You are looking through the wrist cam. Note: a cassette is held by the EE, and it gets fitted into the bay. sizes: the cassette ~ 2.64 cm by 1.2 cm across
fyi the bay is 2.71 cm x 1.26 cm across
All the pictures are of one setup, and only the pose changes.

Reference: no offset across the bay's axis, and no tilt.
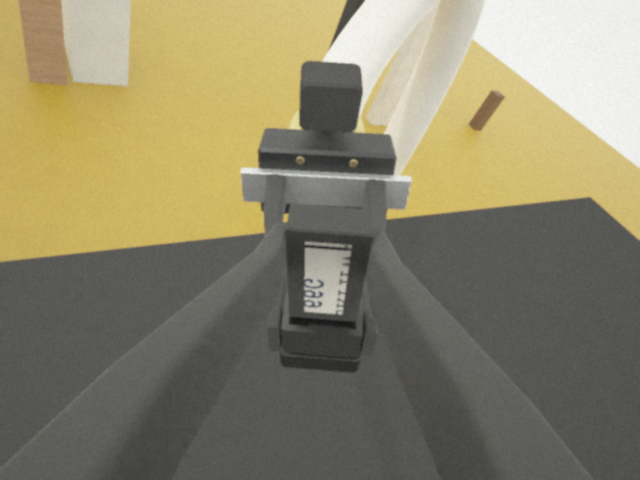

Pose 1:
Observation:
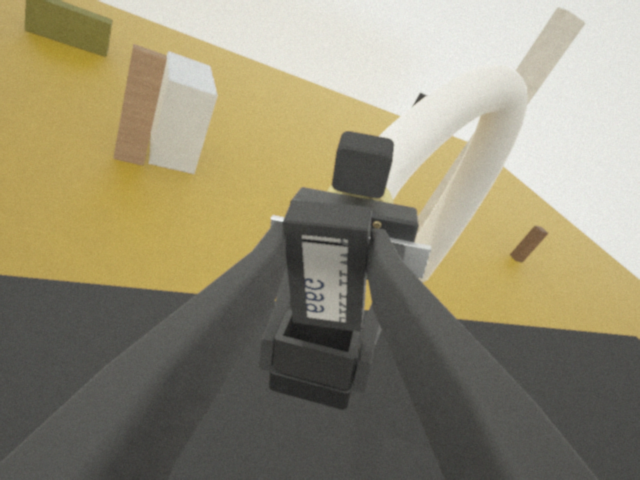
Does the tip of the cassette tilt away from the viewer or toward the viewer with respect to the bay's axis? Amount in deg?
away, 8 deg
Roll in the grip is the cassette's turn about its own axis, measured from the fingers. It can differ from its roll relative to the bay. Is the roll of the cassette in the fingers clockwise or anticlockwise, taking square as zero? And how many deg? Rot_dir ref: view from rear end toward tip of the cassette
clockwise, 7 deg
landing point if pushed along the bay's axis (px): [326, 335]
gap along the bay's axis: 10.9 mm

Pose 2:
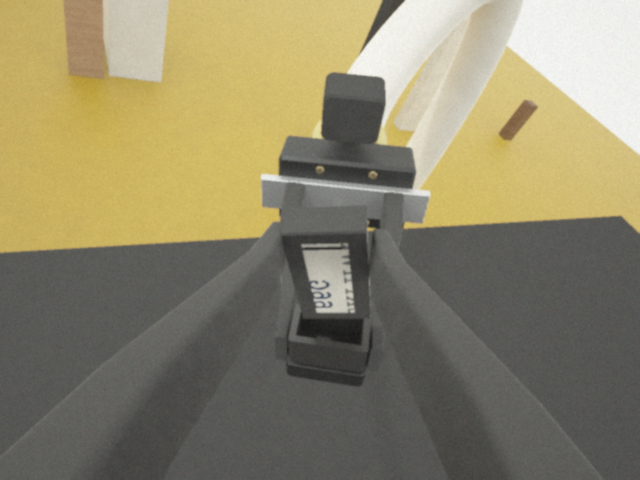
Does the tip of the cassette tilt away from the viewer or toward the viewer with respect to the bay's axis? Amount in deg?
away, 1 deg
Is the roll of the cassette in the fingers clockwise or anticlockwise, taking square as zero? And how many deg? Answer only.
0 deg
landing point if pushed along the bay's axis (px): [335, 320]
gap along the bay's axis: 10.6 mm
